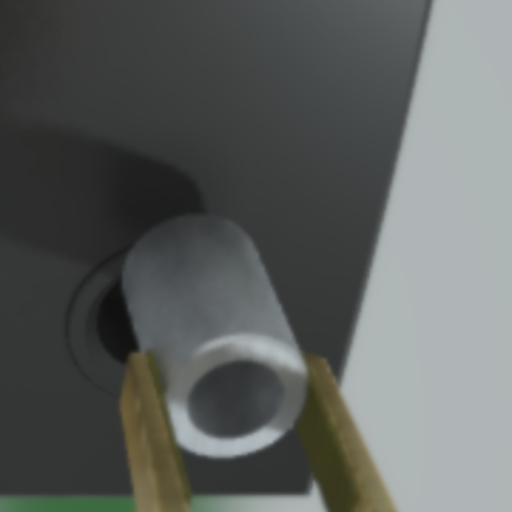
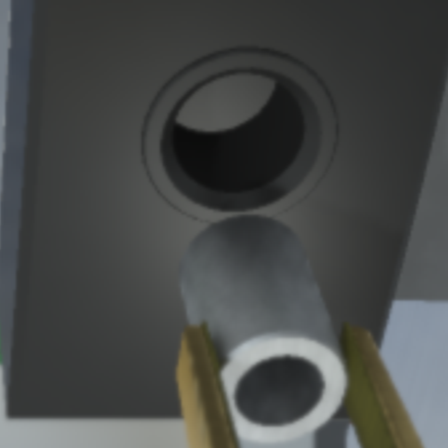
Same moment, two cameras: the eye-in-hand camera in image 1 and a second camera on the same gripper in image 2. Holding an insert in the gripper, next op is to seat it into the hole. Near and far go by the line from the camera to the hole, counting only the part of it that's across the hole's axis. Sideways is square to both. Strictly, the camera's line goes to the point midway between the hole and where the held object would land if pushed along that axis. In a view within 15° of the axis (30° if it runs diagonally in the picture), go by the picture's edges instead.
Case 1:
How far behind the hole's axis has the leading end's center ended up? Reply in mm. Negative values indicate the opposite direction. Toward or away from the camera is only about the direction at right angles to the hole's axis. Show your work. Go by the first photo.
The first photo: leading end at (190, 273), hole at (165, 326)
The second photo: leading end at (242, 269), hole at (241, 142)
Let g be the gap along the axis, d the offset away from the first photo's camera, and s the offset to the right in the first photo
s ≈ 5.2 mm
In the first photo it looks -5.4 mm out along the axis: 0.61 g + 0.79 d - 0.02 s = -5.4
In the second photo it looks 15.8 mm out along the axis: 0.54 g - 0.84 d - 0.06 s = 15.8
Solving: g = 8.8 mm, d = -13.5 mm
Answer: -13.5
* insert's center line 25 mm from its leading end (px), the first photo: (235, 398)
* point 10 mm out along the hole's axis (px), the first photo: (178, 371)
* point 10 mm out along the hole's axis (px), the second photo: (257, 181)
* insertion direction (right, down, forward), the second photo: [0.00, -0.64, 0.76]
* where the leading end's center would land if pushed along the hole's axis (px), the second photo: (230, 232)
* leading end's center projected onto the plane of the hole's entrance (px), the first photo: (177, 235)
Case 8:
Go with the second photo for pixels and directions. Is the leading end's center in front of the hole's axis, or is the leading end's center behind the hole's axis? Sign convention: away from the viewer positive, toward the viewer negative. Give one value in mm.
13.3
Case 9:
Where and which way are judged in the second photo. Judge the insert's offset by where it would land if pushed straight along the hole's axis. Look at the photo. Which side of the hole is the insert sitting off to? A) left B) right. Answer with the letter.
A
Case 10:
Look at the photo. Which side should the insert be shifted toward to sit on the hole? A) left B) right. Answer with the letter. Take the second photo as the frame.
B
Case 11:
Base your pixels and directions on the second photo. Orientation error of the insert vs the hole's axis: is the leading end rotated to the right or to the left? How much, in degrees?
right, 1°
